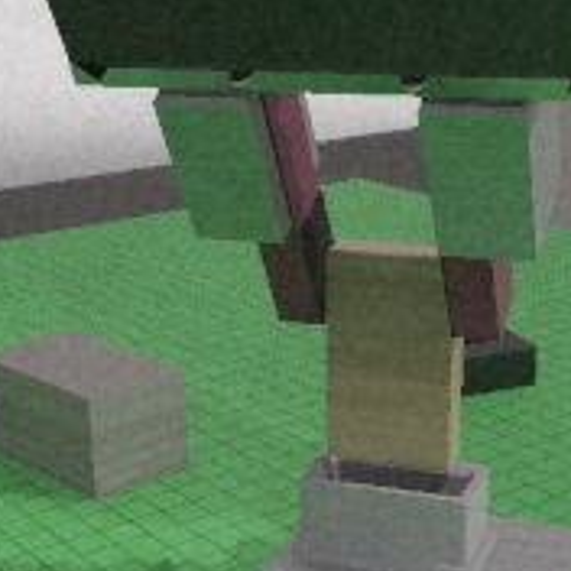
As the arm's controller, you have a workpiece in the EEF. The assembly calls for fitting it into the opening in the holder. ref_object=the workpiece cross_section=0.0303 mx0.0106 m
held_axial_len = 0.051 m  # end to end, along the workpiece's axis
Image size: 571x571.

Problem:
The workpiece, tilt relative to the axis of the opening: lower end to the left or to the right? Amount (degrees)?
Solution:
0.0°
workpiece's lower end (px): (392, 456)
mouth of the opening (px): (395, 472)
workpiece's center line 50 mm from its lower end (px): (396, 255)
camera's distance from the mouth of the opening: 33.2 cm
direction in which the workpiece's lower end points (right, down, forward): [0.01, 0.92, 0.39]
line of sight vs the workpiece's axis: 67.0°
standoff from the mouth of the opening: 4.1 mm
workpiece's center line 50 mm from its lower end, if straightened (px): (396, 255)
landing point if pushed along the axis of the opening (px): (392, 471)
